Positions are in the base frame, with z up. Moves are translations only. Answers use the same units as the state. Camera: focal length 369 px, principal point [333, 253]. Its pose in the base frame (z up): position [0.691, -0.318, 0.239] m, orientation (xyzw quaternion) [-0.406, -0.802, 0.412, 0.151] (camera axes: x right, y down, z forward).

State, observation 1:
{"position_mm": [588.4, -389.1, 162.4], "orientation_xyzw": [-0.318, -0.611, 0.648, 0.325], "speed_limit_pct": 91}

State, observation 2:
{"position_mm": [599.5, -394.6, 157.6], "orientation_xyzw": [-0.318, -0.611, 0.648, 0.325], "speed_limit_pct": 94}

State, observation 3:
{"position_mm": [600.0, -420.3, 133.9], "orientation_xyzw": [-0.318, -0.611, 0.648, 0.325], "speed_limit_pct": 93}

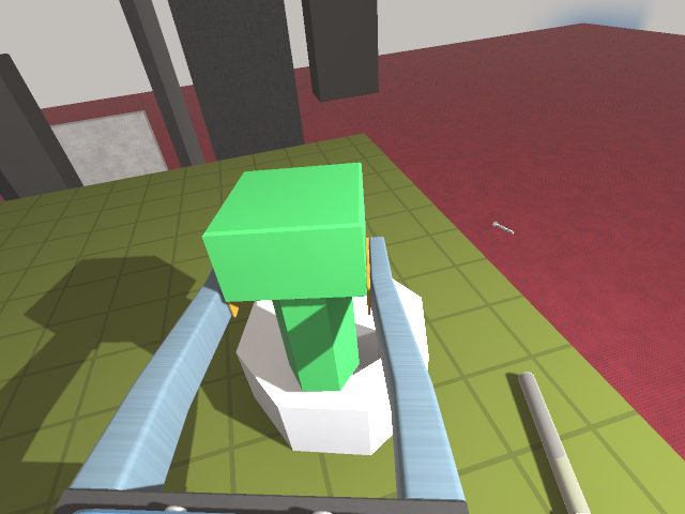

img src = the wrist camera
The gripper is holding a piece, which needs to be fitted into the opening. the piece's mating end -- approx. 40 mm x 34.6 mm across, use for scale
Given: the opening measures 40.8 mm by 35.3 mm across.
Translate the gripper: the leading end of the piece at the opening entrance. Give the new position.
[575.7, -419.9, 124.9]

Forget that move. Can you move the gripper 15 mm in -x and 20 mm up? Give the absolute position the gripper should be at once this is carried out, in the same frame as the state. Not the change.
[585.0, -420.3, 153.9]

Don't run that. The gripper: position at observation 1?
[588.4, -389.1, 162.4]
